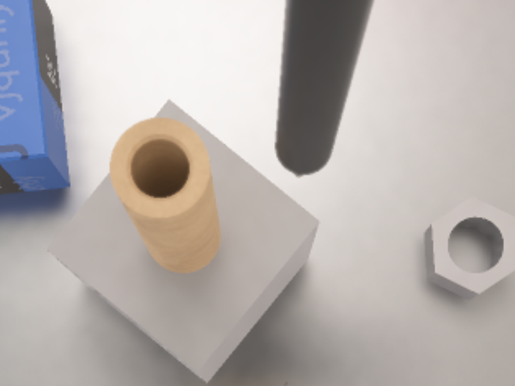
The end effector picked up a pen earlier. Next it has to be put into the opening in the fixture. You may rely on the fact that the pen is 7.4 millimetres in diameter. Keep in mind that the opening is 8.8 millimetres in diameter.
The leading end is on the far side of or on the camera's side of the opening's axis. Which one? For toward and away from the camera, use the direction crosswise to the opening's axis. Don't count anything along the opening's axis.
camera's side

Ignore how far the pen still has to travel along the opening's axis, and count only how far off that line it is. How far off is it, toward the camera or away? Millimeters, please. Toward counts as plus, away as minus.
+4 mm
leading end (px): [298, 175]
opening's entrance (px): [159, 167]
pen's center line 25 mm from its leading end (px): [308, 116]
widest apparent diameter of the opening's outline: 59 px
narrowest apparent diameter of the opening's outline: 59 px
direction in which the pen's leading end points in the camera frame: [0.00, 0.00, 1.00]
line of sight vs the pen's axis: 16°
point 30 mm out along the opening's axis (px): [134, 94]
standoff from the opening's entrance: 4 mm
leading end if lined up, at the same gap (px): [156, 158]
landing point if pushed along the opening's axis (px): [297, 183]
